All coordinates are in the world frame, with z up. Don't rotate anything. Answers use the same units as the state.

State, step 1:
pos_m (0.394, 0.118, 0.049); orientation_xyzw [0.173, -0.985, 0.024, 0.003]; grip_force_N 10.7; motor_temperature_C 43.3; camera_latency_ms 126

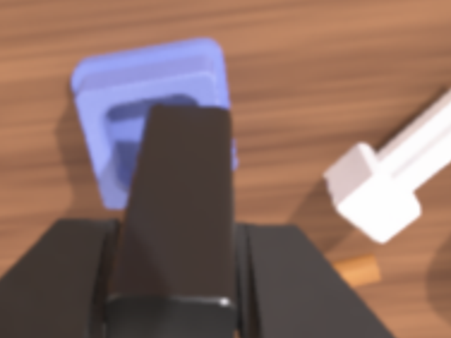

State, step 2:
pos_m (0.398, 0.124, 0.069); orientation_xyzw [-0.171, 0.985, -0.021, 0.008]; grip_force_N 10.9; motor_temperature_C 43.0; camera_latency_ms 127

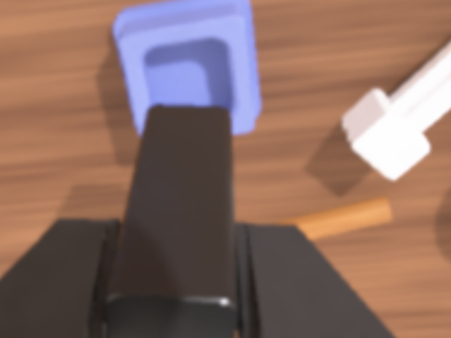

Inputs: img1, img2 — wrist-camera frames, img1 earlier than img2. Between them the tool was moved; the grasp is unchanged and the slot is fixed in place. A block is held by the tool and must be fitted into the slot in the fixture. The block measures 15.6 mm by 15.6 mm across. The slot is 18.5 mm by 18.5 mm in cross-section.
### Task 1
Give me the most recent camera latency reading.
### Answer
127 ms
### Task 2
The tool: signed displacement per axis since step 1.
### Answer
(0.004, 0.006, 0.020)
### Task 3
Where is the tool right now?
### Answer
(0.398, 0.124, 0.069)
